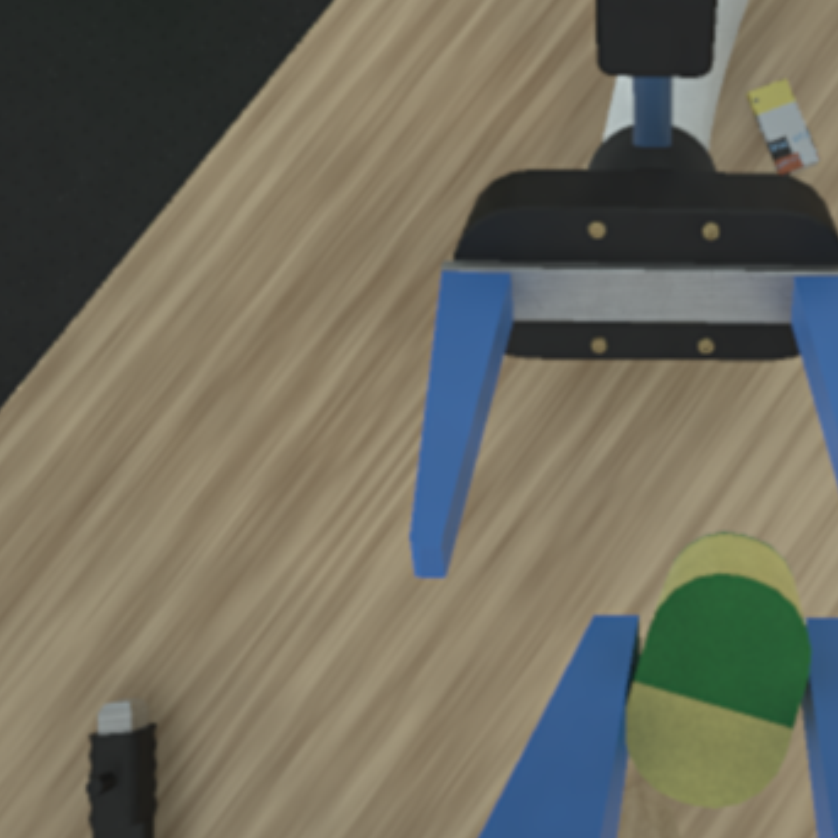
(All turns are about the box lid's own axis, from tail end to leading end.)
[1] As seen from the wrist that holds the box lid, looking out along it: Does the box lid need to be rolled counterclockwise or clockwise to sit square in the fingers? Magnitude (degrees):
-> 15° counterclockwise
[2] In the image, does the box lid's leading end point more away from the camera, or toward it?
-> away
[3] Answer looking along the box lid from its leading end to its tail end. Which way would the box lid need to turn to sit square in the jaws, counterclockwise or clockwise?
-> clockwise
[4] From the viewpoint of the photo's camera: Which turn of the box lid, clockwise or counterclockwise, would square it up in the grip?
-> counterclockwise
